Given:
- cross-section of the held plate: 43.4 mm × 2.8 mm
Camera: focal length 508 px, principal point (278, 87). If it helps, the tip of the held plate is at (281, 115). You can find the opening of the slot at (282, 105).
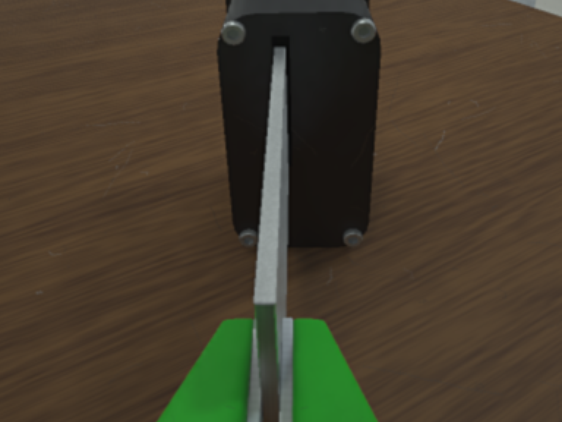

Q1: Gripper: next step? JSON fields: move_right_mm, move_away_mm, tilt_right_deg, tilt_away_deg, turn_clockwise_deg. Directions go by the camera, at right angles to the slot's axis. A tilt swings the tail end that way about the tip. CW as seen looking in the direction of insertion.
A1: {"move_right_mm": 0.1, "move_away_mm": 0.2, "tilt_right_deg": 0, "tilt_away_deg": 0, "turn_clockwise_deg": 0}
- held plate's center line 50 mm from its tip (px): (277, 239)
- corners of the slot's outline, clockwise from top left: (271, 35), (289, 35), (292, 166), (276, 166)
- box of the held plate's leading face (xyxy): [274, 47, 288, 174]
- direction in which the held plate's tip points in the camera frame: [0.03, -0.47, 0.88]
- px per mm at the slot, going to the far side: 2.8
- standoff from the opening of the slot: 6.4 mm
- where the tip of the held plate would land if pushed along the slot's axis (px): (282, 104)
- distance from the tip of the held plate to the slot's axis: 0.3 mm
